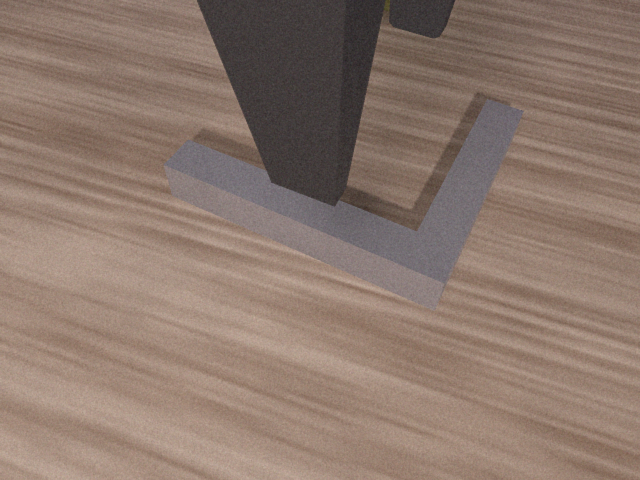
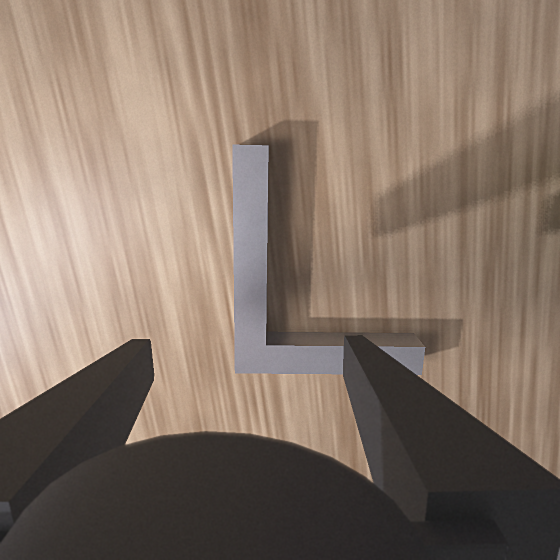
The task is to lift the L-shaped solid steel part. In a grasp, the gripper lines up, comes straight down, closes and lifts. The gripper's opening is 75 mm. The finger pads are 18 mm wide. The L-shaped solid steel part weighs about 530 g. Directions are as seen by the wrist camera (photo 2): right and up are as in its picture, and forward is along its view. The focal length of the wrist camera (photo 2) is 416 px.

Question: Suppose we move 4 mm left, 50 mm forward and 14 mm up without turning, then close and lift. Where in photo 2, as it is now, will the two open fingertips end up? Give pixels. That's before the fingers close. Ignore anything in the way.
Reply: (174, 313) and (320, 311)

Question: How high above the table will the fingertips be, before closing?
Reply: 25 mm

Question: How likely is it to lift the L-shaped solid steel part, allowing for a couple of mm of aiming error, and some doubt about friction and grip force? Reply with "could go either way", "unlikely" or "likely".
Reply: unlikely

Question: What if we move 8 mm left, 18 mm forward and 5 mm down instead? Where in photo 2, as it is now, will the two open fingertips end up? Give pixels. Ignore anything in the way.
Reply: (147, 362) and (319, 359)

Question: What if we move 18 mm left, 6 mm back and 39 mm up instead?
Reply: (100, 259) and (299, 256)

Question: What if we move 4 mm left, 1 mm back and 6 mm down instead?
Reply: (141, 372) and (333, 369)

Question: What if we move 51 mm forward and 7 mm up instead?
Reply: (183, 326) and (328, 323)

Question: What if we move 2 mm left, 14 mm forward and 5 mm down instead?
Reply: (158, 365) and (334, 361)

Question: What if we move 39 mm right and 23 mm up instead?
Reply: (252, 298) and (442, 295)

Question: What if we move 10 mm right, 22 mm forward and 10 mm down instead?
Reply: (190, 372) and (358, 369)

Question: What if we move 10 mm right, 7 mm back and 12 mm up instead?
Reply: (173, 330) and (372, 326)
